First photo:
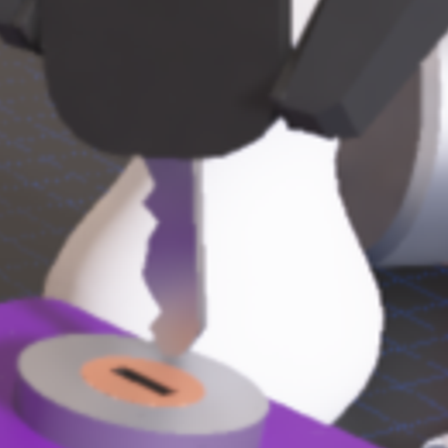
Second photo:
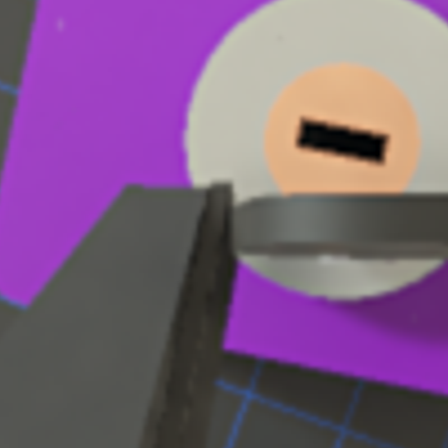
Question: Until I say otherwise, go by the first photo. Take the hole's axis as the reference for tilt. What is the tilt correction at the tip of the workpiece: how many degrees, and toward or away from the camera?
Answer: 3° away from the camera

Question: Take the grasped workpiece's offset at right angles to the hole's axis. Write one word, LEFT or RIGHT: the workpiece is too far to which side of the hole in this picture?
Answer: RIGHT

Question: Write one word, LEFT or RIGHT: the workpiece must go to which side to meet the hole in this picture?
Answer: LEFT

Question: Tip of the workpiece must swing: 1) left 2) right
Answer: 1

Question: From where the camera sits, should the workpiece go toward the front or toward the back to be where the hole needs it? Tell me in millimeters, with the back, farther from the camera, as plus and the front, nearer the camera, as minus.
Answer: -8.8 mm

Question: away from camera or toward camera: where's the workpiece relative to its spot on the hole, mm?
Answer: away from camera, 8.8 mm

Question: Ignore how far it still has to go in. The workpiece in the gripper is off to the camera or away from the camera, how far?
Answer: Away from the camera, 8.8 mm.
